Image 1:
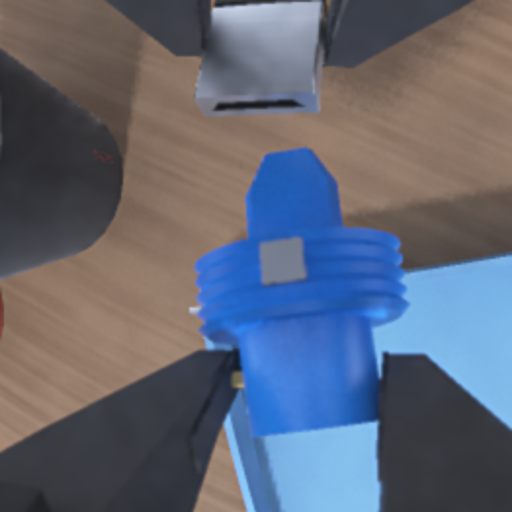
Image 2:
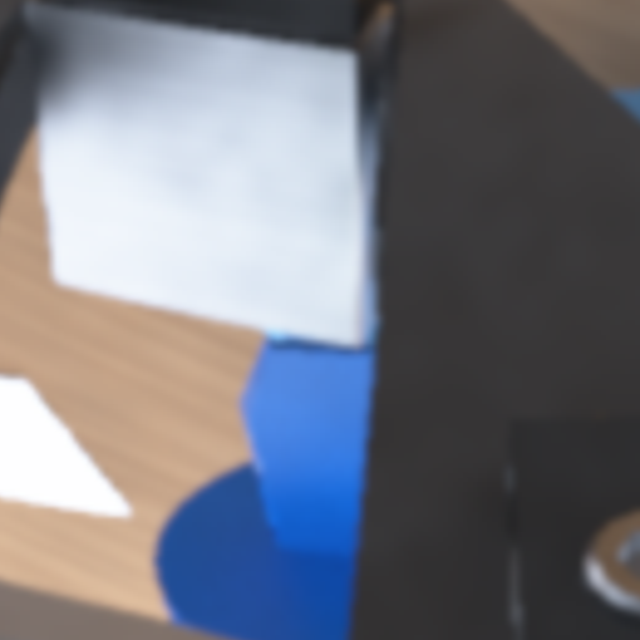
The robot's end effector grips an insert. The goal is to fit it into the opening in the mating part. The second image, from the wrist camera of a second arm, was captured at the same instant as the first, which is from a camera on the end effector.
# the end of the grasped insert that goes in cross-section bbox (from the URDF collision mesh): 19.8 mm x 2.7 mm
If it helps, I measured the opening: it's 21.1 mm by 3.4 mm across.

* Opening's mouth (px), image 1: [256, 104]
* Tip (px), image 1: [286, 151]
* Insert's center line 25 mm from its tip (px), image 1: [297, 263]
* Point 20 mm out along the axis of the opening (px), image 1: [246, 191]
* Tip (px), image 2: [320, 346]
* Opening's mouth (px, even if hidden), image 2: [221, 285]
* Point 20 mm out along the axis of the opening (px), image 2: [234, 467]
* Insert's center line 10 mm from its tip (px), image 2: [340, 436]
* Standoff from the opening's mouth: 8.8 mm
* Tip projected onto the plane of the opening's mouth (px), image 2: [318, 263]
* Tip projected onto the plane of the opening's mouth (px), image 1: [290, 116]

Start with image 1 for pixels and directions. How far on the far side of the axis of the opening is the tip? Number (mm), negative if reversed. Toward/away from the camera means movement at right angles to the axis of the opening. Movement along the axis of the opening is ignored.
+3.7

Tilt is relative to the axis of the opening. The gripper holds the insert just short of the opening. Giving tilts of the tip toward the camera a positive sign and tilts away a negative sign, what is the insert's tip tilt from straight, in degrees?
-3°

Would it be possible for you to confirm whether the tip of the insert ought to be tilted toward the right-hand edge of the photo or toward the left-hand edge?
It ought to be tilted toward the right-hand edge.

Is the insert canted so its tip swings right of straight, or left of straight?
Left
